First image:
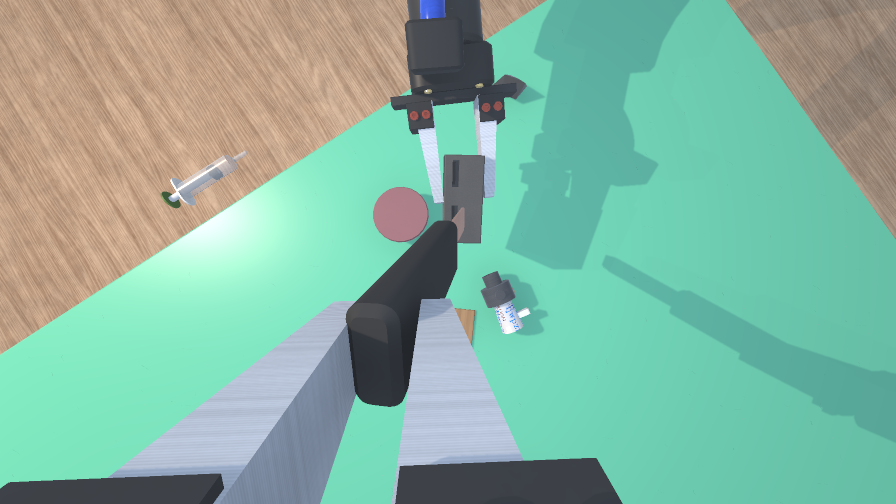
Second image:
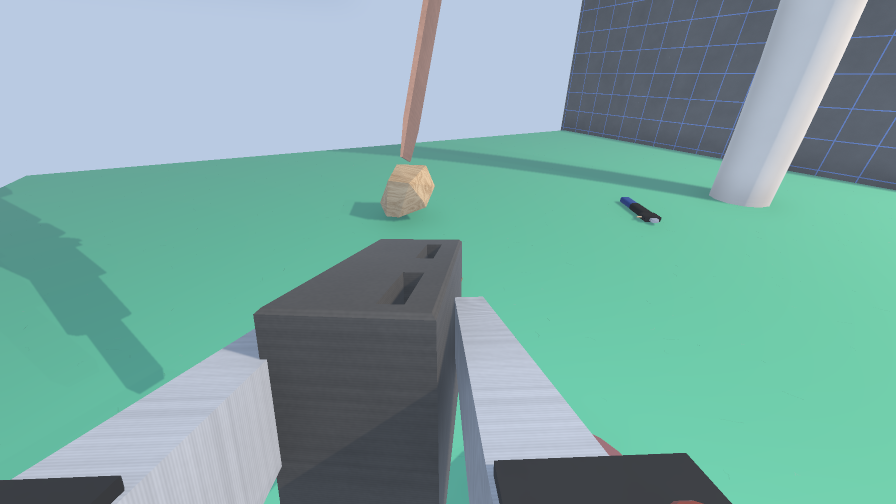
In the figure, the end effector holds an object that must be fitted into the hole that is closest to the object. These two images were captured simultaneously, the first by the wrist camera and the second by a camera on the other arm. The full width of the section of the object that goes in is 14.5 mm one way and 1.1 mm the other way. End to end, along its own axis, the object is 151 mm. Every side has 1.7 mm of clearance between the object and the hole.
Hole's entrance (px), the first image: (454, 218)
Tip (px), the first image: (464, 216)
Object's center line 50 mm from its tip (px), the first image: (452, 236)
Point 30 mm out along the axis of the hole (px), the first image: (457, 225)
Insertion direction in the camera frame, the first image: [-0.04, -0.25, 0.97]
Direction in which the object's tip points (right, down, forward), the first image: [0.17, -0.29, 0.94]
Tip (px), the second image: (405, 159)
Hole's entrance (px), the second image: (429, 250)
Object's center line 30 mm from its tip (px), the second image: (428, 25)
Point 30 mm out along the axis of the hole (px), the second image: (427, 133)
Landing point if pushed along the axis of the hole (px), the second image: (408, 253)
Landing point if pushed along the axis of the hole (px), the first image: (461, 211)
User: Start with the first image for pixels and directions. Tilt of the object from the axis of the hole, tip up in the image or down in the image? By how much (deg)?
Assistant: Up, 2.9°
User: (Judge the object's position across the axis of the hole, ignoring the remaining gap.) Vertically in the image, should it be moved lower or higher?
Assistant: Lower
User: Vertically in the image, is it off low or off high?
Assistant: High
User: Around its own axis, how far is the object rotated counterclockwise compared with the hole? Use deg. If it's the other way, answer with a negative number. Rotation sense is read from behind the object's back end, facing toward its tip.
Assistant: 2.0
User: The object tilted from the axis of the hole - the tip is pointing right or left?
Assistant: Right
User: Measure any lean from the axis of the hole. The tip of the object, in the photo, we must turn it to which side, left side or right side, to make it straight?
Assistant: left
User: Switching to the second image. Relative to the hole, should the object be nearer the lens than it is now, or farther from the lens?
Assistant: Farther
